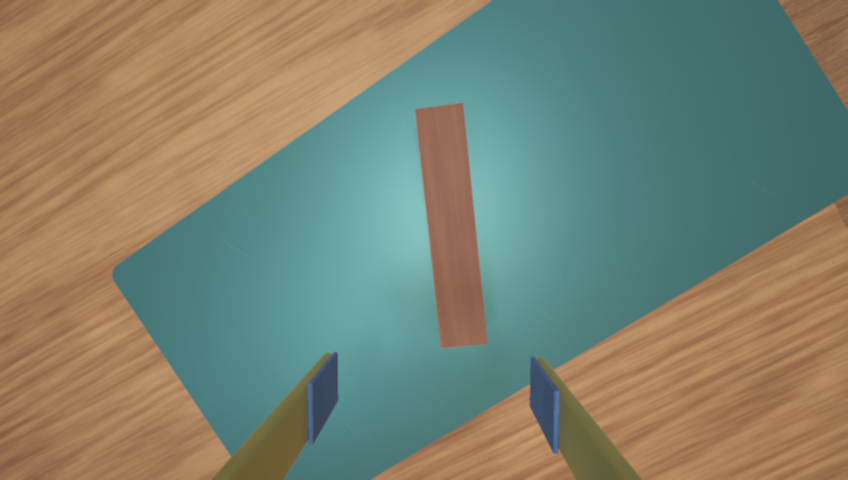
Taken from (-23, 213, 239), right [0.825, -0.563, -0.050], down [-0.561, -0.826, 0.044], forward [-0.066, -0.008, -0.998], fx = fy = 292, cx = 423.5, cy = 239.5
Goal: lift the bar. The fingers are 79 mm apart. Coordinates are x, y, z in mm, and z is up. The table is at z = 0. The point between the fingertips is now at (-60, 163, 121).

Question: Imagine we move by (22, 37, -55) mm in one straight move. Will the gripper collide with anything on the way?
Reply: No

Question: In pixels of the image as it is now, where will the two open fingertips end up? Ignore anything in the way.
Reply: (364, 259) and (496, 260)

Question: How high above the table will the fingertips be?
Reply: 66 mm

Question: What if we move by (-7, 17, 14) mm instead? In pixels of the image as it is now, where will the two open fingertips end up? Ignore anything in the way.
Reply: (284, 367) and (498, 372)

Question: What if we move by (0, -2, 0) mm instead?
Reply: (341, 380) and (532, 385)

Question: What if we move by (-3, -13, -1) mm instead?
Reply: (349, 404) and (539, 410)

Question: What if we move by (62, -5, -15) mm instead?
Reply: (464, 296) and (643, 298)

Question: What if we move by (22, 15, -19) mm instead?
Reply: (370, 306) and (538, 308)

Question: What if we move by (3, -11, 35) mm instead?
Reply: (327, 461) and (598, 472)

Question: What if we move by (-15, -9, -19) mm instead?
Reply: (337, 388) and (500, 393)
